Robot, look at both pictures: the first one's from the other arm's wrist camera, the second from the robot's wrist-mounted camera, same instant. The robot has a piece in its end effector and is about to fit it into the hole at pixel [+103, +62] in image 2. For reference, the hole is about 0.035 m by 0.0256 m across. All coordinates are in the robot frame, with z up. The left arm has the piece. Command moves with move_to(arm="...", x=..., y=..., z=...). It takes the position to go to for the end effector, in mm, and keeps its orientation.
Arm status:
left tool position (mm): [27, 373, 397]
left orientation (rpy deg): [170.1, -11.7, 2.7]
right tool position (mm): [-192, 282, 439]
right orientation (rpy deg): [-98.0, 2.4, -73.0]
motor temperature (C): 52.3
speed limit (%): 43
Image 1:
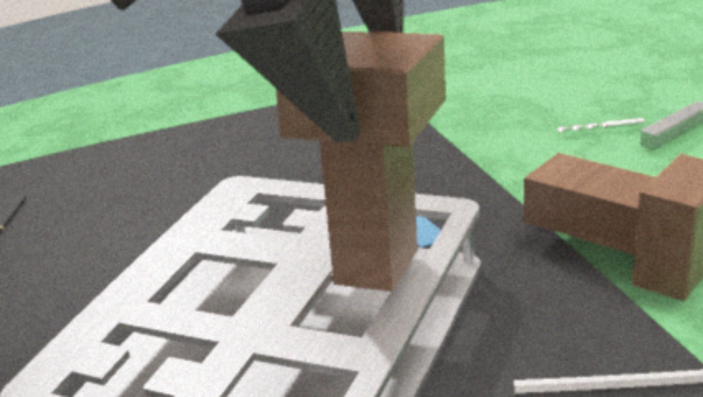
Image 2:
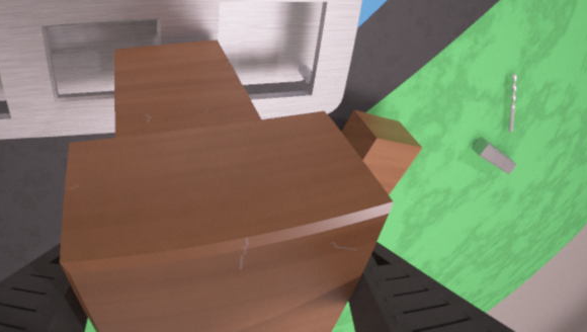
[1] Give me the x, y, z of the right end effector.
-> [-192, 282, 439]
